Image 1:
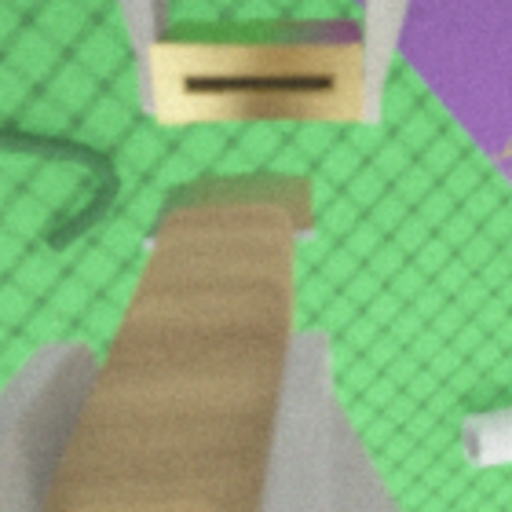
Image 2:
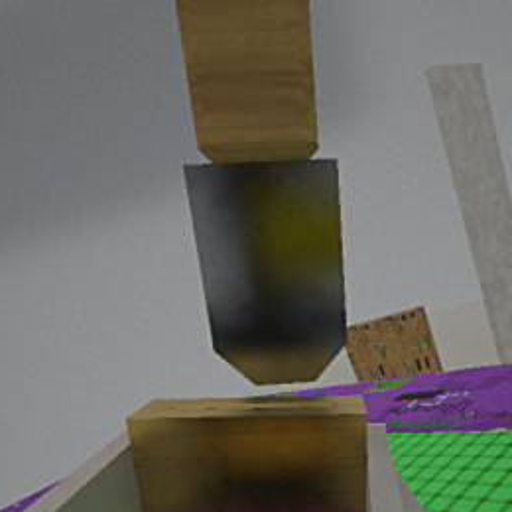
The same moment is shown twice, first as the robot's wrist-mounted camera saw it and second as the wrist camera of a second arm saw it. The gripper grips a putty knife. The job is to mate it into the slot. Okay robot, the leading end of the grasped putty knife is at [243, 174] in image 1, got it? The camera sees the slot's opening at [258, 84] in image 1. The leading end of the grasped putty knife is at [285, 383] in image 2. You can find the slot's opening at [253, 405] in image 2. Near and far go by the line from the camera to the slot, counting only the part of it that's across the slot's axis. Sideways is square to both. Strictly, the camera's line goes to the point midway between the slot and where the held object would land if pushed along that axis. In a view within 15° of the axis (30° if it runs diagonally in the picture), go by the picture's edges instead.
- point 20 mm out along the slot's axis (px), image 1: [249, 108]
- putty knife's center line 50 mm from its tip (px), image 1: [225, 257]
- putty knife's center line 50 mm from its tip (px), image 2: [254, 103]
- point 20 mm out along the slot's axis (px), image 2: [243, 289]
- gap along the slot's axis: 0.5 mm
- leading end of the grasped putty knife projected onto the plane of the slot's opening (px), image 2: [285, 385]
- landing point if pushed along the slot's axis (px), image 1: [243, 173]
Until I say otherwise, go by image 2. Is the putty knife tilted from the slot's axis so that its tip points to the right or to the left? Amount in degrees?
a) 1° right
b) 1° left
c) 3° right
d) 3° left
c
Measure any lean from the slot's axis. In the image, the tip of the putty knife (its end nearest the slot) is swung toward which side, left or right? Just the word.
right
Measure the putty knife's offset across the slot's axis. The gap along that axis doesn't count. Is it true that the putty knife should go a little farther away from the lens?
No
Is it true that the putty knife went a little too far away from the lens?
Yes
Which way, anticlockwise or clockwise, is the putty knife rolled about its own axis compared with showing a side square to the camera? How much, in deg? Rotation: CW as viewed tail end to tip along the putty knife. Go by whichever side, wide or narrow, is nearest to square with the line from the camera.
clockwise, 4°
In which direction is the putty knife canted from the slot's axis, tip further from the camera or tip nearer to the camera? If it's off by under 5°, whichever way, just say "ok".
ok
